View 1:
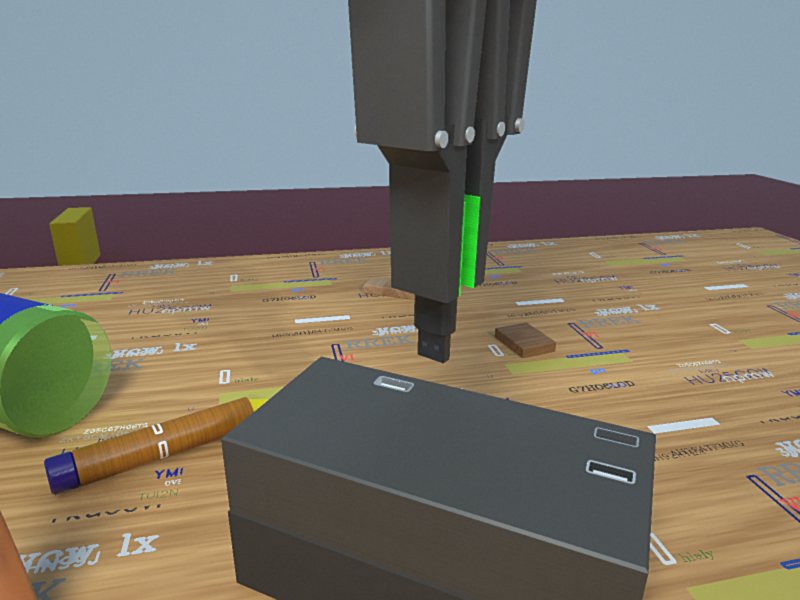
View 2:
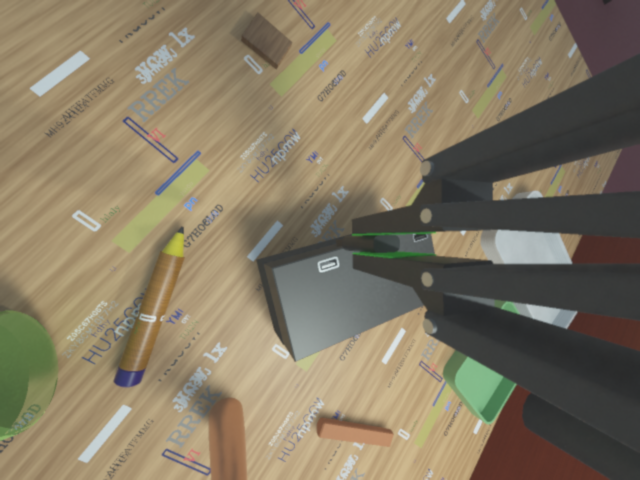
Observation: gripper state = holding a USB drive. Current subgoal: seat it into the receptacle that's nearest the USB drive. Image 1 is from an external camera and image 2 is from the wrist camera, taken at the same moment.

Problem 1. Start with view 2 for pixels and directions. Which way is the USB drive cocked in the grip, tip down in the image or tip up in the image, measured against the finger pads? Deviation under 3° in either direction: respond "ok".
ok
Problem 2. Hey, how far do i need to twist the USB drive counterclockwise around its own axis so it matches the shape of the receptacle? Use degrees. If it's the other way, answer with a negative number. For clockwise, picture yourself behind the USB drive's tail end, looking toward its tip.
+12
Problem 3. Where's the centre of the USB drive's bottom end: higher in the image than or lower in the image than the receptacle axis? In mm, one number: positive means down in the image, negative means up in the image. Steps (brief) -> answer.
Tip at (344,242), receptacle at (328,264)
Gap along the axis ≈ 7.8 mm
Pushed straight in, it lands at (339,242)
Its miss has a component of 23.1 px up in the image
Scale that way ≈ 1.51 px/mm
Offset = 23.1 / 1.51 = 15.3 mm
=> -15.3
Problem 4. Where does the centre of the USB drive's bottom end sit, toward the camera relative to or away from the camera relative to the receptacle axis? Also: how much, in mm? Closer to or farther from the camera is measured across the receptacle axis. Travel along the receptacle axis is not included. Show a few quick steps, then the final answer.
View 2: tip at (344,242), receptacle at (328,264)
View 1: tip at (433,357), receptacle at (393,383)
Let g be the gap along the axis, d the offset away from view 2's camera, and s the offset downward in view 2
s ≈ -15.3 mm
In view 2 it looks 6.8 mm out along the axis: 0.41 g + 0.91 d + 0.1 s = 6.8
In view 1 it looks 10.2 mm out along the axis: 0.86 g - 0.36 d - 0.36 s = 10.2
Solving: g = 7.8 mm, d = 5.6 mm
=> away, 5.6 mm
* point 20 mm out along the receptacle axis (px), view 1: (394,335)
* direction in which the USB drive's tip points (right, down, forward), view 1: [-0.01, 0.92, 0.38]
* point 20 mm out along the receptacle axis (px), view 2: (342,267)
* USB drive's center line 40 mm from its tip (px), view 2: (381,243)
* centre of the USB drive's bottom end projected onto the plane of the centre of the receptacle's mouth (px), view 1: (432,375)
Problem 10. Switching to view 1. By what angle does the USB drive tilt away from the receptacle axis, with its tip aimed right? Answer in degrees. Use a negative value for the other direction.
0
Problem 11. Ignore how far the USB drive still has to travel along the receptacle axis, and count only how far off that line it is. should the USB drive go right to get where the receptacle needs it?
no
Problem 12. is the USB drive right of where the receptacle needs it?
yes
